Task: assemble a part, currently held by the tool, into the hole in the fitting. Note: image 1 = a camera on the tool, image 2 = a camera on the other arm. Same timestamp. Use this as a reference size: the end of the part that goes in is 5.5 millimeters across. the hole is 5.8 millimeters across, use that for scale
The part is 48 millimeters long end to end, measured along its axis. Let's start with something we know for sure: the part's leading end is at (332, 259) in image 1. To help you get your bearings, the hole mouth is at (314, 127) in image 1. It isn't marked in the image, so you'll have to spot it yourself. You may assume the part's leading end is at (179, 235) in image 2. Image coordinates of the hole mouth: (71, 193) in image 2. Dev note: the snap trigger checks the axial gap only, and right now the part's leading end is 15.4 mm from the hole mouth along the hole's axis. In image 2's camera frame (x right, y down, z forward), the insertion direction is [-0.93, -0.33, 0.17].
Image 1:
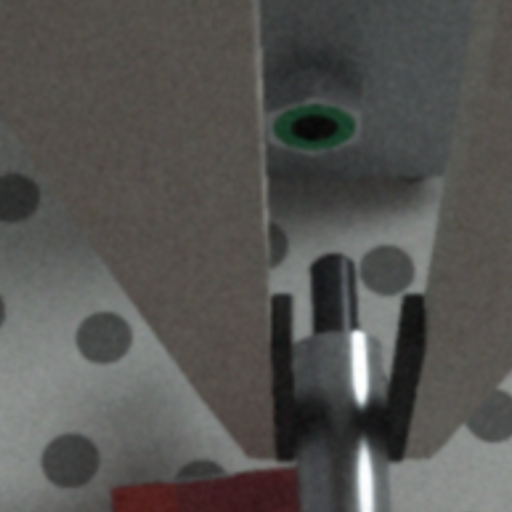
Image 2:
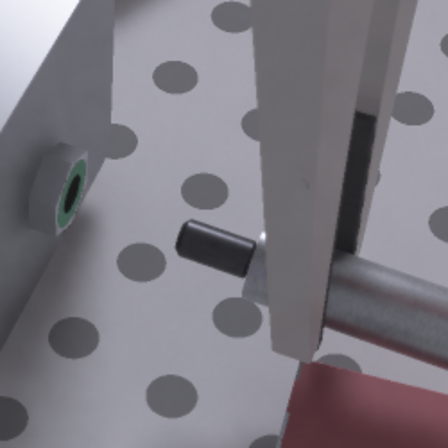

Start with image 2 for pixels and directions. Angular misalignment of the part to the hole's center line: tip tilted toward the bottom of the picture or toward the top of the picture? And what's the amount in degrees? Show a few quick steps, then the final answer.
Tip at (179, 235)
30 mm back along its center line: (386, 307)
If it were straight, that would be at (386, 305)
The difference has a component of 2.8 px toward the bottom of the picture
At about 7.4 px/mm, that's 2.8 / 7.4 = 0.4 mm
Its tail end leans asin(0.4 / 30) = 1° that way, so its tip points toward the top of the picture
Answer: 1° up

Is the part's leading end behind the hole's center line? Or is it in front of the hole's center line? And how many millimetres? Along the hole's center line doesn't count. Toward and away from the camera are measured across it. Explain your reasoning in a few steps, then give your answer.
Image 2: tip at (179, 235), hole at (71, 193)
Image 1: tip at (332, 259), hole at (314, 127)
Let g be the gap along the axis, d the offset away from image 2's camera, and s the offset downward in image 2
s ≈ 0.8 mm
In image 2 it looks 16.0 mm out along the axis: 0.97 g + 0.25 d = 16.0
In image 1 it looks 1.8 mm across the axis (right is positive): 0.59 d - 0.81 s = 1.8
Solving: g = 15.4 mm, d = 4.1 mm
Answer: 4.1 mm behind

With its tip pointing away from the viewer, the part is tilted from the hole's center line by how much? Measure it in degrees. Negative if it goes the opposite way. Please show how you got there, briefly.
If it were straight, the part would be seen about 79° from end-on
It's seen about 82° from end-on
Its tail end leans 82 - 79 = 3° away from the viewer, so its tip points toward the viewer
Answer: -3
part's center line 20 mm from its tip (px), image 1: (339, 422)
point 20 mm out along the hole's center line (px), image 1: (317, 281)
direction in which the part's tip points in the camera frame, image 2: [-0.93, -0.34, 0.13]
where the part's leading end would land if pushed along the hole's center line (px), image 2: (76, 201)
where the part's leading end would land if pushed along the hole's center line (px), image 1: (329, 144)
